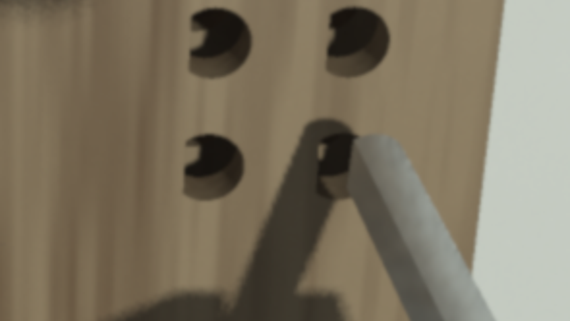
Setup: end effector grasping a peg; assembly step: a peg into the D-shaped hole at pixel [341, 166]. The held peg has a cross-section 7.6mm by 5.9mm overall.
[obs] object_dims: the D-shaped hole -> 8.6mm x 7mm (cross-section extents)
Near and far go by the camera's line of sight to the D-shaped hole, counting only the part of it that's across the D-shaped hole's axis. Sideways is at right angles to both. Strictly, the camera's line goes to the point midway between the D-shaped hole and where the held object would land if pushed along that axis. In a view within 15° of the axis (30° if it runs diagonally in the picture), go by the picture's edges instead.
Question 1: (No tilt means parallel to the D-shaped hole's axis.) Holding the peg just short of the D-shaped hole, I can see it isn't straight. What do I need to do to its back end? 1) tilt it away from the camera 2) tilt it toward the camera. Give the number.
2

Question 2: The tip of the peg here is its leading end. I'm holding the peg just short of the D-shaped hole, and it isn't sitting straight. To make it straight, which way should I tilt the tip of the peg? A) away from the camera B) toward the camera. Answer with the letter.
A

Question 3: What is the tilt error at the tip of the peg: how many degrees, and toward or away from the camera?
9.5° toward the camera

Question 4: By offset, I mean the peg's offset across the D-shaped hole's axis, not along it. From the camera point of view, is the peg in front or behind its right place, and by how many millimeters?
In front, 5 mm

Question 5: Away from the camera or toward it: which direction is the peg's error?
Toward the camera.

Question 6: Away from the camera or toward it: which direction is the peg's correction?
Away from the camera.

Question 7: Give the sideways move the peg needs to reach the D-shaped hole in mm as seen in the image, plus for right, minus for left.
-3 mm

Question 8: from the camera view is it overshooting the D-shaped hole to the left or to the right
to the right

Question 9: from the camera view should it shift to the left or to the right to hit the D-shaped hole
to the left
